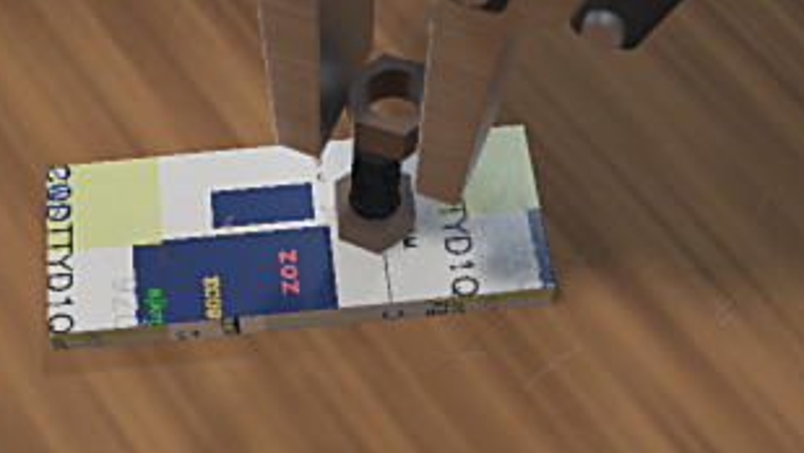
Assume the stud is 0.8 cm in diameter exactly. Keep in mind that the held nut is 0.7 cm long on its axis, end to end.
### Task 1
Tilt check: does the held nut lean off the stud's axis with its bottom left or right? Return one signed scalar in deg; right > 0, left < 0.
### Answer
1
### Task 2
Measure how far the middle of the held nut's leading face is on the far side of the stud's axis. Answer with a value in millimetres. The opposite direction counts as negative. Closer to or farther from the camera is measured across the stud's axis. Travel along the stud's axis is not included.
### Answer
-3
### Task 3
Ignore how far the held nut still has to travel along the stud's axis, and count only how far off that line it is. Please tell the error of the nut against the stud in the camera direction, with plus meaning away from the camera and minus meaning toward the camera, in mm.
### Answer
-3 mm
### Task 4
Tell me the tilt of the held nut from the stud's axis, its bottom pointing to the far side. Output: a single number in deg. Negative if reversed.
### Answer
-3
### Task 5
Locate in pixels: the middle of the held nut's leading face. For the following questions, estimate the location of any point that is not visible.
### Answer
(393, 121)
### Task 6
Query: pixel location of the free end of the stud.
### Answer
(377, 143)
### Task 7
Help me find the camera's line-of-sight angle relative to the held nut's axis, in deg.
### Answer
36°
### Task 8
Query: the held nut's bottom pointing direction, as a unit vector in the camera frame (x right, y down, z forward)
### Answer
[0.00, 0.51, 0.86]
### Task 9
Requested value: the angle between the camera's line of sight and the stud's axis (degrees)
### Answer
32°
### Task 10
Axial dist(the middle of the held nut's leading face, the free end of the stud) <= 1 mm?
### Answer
No
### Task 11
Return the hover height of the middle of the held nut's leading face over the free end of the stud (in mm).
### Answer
12 mm
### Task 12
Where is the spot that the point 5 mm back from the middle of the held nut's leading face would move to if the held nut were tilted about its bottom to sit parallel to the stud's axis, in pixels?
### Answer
(394, 102)
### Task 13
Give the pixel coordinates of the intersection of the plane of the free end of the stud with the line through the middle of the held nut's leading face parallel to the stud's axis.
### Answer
(390, 163)
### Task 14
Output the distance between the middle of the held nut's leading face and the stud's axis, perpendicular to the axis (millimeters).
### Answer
4 mm
